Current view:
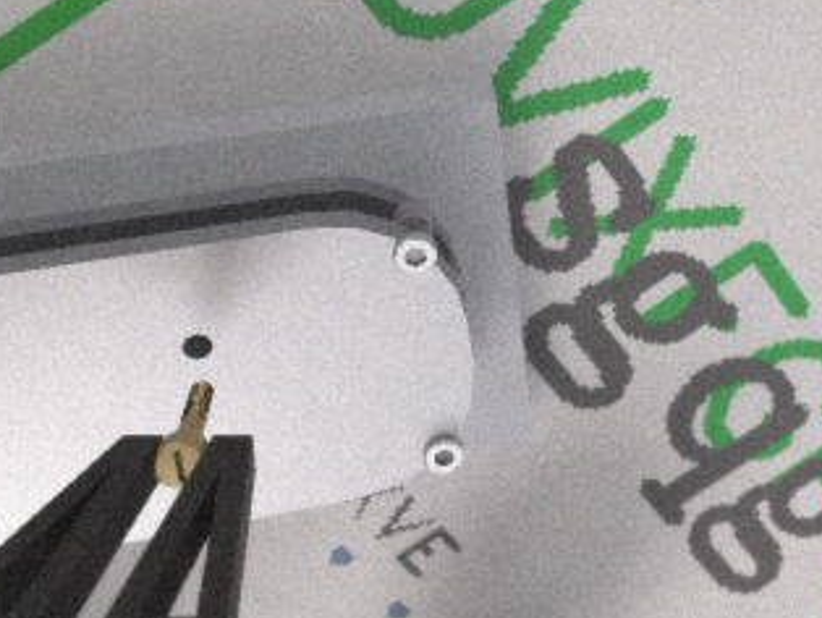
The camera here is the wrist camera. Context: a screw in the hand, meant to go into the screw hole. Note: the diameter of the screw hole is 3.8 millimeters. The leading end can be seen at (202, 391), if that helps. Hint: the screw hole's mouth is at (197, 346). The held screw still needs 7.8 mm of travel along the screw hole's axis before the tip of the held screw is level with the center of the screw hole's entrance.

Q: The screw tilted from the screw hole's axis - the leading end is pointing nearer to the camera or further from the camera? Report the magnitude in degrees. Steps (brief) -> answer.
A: If it were straight, the screw would be seen about 37° from end-on
It's seen about 28° from end-on
Its back end leans 37 - 28 = 9° nearer to the camera, so its leading end points further from the camera
Final answer: 9 deg further
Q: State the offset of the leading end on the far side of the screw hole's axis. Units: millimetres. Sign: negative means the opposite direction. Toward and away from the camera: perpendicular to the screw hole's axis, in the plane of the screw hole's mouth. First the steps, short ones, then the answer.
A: Leading end at (202, 391), screw hole at (197, 346)
Gap along the axis ≈ 7.8 mm
Pushed straight in, it lands at (210, 353)
Its miss has a component of 5.2 px further from the camera
Scale that way ≈ 6.74 px/mm
Offset = 5.2 / 6.74 = 0.8 mm
Final answer: 0.8
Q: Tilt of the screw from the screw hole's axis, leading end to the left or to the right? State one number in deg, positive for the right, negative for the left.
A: 2
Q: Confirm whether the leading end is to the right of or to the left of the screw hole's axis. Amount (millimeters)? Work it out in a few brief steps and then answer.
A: Leading end at (202, 391), screw hole at (197, 346)
Gap along the axis ≈ 7.8 mm
Pushed straight in, it lands at (210, 353)
Its miss has a component of 13.8 px to the right
Scale that way ≈ 8.17 px/mm
Offset = 13.8 / 8.17 = 1.7 mm
Final answer: 1.7 mm right
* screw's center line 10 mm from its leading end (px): (189, 434)
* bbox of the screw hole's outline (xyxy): [182, 334, 213, 359]
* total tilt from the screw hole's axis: 9 deg
